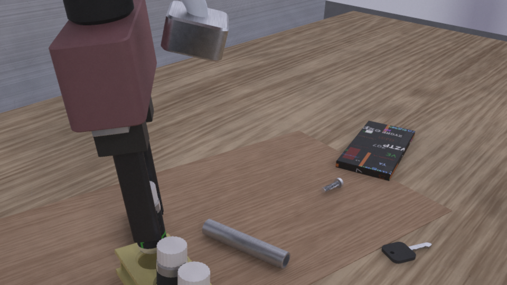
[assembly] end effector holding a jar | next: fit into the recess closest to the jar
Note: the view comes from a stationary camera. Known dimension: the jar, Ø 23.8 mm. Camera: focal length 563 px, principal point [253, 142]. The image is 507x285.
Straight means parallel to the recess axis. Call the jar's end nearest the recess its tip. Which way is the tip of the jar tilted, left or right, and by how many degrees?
Right, 8.6 degrees
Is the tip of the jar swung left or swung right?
It's swung right.
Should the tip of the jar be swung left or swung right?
It should be swung left.
